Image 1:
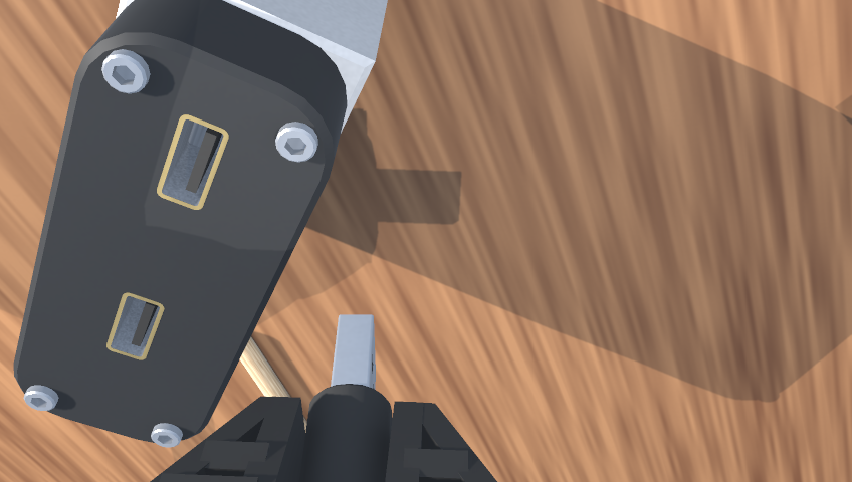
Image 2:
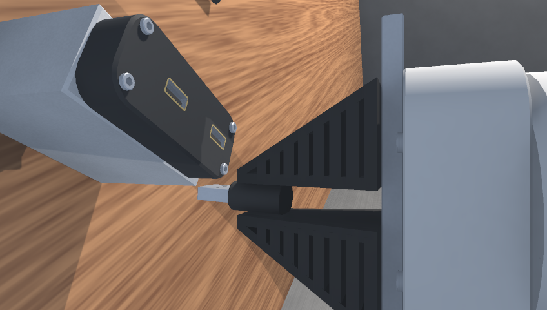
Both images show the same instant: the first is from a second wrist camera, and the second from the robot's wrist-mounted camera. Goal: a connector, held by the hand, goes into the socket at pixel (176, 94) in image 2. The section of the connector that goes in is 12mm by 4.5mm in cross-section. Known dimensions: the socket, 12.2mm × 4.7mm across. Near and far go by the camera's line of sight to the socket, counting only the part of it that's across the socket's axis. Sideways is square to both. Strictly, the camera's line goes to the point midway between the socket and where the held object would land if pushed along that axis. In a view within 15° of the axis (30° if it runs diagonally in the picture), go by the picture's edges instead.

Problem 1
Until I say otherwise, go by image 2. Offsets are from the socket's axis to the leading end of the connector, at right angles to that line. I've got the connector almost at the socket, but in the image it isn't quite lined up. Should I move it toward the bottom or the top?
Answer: top
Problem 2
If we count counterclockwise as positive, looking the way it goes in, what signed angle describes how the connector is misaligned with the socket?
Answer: 25°
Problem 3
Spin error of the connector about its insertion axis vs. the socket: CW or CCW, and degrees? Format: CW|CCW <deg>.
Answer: CCW 25
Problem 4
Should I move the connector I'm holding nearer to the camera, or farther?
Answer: I should move it nearer.
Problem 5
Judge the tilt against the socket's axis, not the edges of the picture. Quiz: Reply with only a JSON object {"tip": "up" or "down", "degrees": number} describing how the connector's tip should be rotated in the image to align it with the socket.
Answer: {"tip": "down", "degrees": 3}
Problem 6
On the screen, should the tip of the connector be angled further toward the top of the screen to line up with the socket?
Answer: No
